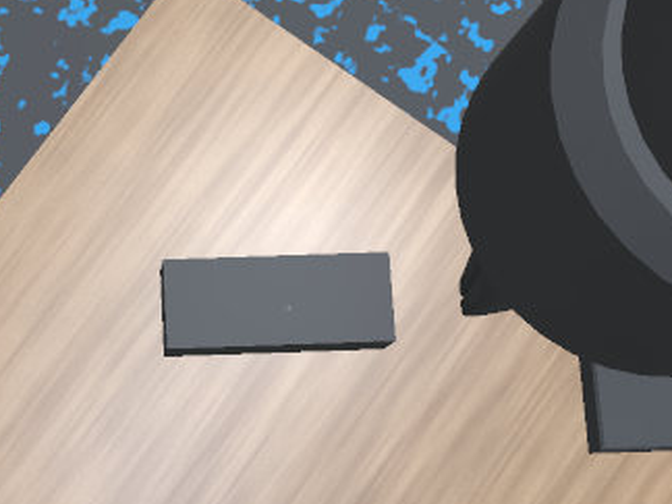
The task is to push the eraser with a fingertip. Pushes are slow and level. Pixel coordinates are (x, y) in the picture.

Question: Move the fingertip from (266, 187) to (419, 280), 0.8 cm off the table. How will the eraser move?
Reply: It slides, and turns clockwise by about 15° (seen from above).
